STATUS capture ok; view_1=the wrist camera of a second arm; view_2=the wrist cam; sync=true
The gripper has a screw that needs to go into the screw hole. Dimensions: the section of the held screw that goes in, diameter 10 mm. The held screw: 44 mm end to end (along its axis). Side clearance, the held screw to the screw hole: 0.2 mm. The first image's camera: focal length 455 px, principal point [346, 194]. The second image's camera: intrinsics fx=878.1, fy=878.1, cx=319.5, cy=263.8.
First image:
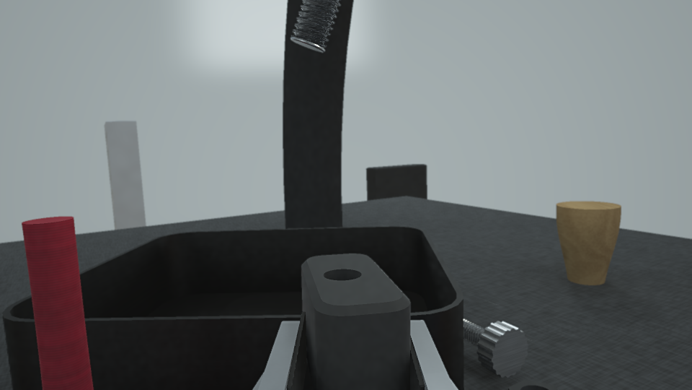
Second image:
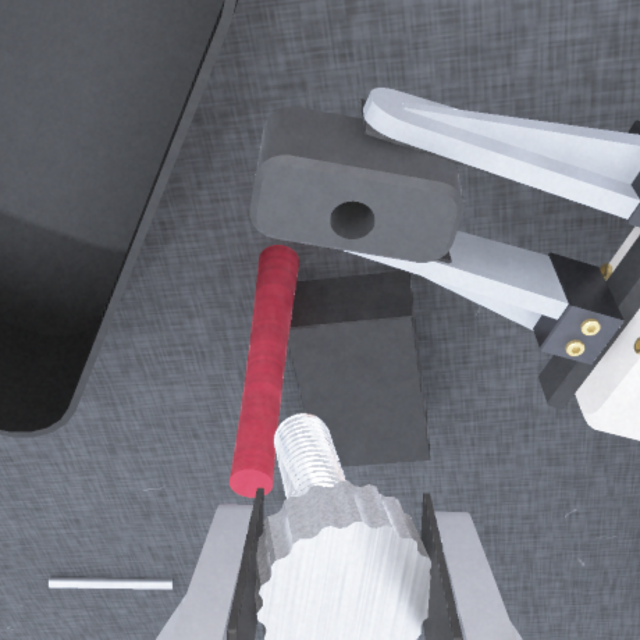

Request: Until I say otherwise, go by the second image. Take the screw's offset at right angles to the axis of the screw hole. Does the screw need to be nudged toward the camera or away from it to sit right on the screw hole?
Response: Toward it
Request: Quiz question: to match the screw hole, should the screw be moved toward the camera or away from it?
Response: Toward it
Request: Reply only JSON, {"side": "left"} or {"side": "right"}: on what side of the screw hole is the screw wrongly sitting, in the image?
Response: {"side": "left"}
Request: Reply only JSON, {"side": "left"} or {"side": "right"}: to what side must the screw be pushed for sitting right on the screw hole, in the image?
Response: {"side": "right"}
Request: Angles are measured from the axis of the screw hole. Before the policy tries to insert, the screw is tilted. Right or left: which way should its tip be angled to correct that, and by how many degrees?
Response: Right, 11 degrees
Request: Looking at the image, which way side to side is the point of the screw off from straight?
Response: Left
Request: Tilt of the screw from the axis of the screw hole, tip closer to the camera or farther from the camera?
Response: Farther
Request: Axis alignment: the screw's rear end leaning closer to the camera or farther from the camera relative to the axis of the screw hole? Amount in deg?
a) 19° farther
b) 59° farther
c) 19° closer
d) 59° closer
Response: c
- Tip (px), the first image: [307, 46]
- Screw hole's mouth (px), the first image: [342, 274]
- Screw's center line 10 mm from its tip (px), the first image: [319, 8]
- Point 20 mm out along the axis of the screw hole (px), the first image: [340, 201]
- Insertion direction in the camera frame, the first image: [0.02, 0.99, 0.12]
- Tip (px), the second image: [301, 436]
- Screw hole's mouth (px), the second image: [352, 220]
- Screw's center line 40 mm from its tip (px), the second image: [343, 583]
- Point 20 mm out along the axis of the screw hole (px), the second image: [352, 272]
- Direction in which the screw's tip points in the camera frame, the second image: [-0.16, -0.31, 0.94]
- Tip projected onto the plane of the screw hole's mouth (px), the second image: [313, 239]
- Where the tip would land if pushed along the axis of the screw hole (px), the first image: [313, 268]
